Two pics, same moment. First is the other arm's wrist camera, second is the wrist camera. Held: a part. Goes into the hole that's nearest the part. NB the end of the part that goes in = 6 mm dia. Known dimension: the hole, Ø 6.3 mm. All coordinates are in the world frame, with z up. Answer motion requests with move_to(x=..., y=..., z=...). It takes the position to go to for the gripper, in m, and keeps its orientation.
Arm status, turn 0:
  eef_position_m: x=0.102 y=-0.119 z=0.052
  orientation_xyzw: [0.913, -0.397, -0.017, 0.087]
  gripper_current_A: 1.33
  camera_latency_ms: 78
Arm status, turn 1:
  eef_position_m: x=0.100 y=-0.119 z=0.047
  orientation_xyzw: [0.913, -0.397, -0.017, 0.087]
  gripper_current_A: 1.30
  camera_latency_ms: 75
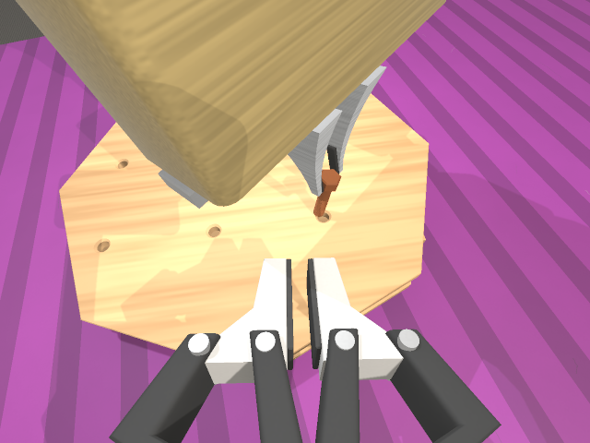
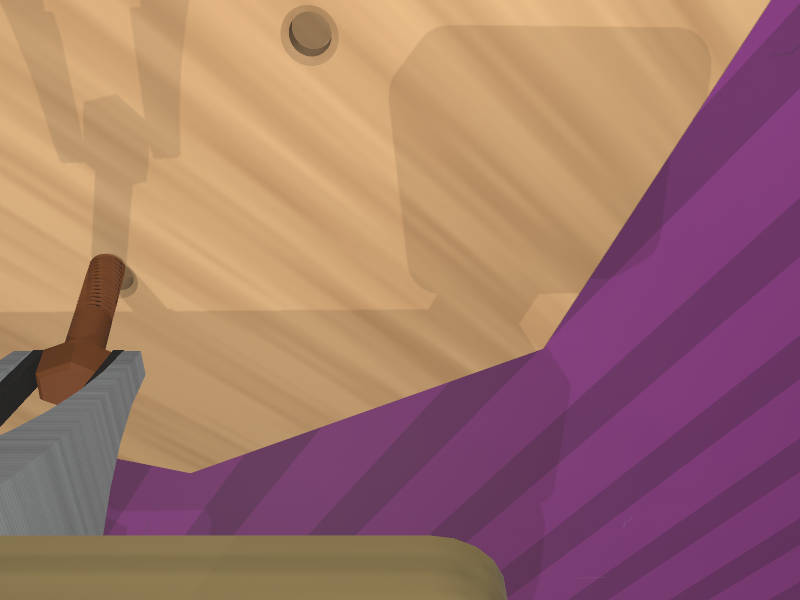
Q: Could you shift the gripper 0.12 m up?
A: move_to(x=0.100, y=-0.119, z=0.167)

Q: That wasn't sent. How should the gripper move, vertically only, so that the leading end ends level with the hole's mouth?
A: move_to(x=0.100, y=-0.119, z=0.046)
